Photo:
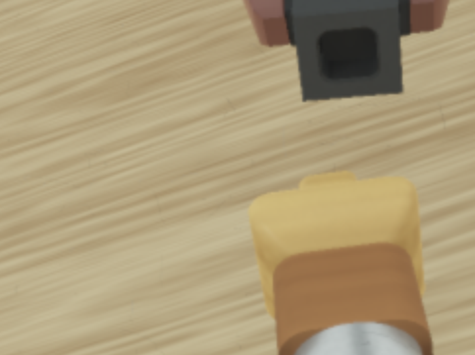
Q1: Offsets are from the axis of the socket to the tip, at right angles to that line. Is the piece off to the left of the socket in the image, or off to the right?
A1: It's off to the left.

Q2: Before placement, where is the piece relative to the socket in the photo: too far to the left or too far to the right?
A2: It's too far to the left.

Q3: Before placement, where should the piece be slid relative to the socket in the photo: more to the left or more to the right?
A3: It should be slid more to the right.

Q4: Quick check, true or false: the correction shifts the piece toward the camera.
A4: True

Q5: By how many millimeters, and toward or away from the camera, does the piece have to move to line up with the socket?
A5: 9.3 mm toward the camera.

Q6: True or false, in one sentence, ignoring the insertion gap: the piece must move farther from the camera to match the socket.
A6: False, it must not move farther from the camera.

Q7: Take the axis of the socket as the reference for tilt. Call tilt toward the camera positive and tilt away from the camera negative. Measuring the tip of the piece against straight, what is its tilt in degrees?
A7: -3°

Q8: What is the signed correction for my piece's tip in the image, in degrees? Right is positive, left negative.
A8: 5°
